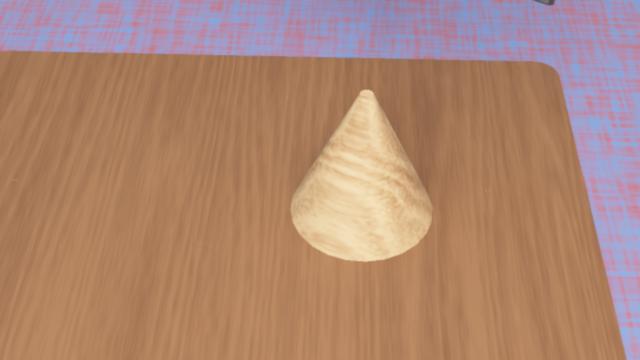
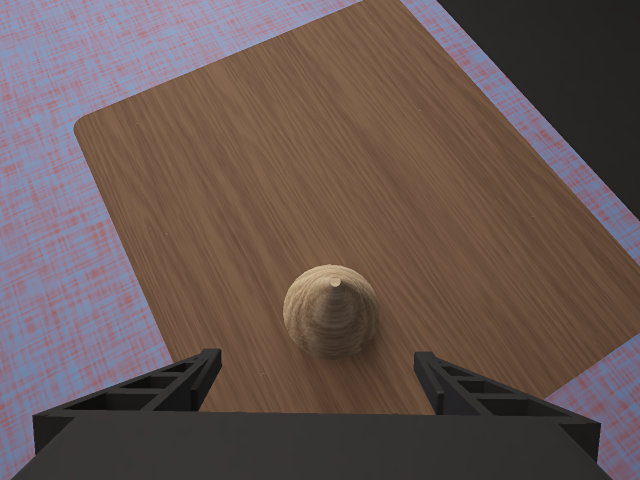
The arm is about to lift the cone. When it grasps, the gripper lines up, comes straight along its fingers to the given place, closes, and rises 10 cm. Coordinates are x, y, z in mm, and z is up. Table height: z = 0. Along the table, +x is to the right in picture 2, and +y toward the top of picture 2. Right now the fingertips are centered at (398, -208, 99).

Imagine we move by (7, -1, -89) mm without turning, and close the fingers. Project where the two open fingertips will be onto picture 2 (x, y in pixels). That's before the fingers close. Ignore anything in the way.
(265, 379) and (394, 381)

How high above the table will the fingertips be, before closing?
10 mm

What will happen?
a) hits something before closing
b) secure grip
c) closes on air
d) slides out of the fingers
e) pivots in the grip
c

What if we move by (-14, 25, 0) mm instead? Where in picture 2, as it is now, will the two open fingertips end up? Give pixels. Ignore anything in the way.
(192, 294) and (373, 297)

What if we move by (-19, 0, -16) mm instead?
(185, 363) and (361, 365)

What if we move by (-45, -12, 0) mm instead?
(99, 390) and (296, 393)

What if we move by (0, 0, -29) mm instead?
(235, 366) and (400, 368)

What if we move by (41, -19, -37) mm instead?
(327, 412) and (491, 414)

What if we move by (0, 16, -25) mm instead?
(237, 329) and (400, 331)

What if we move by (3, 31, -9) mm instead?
(239, 288) and (410, 291)
